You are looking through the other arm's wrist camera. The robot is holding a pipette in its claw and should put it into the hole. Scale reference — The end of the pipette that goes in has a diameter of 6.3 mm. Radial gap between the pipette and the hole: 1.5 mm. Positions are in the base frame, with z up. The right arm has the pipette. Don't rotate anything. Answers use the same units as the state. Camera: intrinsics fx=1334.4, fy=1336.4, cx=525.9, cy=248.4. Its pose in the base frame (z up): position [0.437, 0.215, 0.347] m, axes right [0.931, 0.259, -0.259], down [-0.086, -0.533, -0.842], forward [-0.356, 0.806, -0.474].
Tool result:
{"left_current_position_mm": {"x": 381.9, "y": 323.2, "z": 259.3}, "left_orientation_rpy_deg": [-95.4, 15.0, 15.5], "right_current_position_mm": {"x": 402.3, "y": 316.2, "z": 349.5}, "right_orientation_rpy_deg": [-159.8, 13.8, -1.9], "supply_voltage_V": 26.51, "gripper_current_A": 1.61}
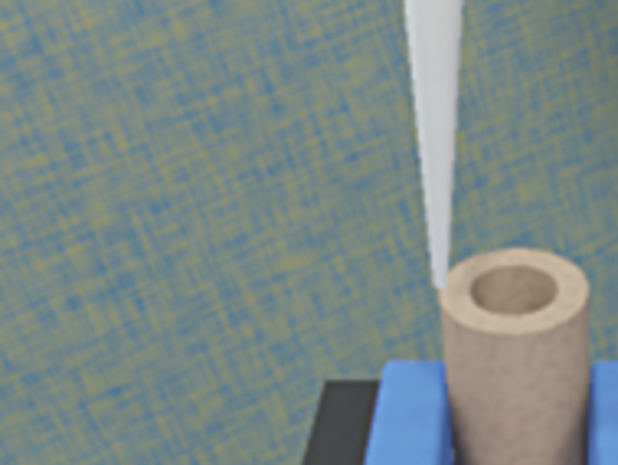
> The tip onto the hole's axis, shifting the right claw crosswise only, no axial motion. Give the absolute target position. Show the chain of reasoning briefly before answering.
Now at {"x": 402.3, "y": 316.2, "z": 349.5}
Move by {"x": 5.2, "y": 6.7, "z": -1.3}
x: 402.3 + 5.2 = 407.5
y: 316.2 + 6.7 = 322.9
z: 349.5 - 1.3 = 348.2
Final answer: {"x": 407.5, "y": 322.9, "z": 348.2}
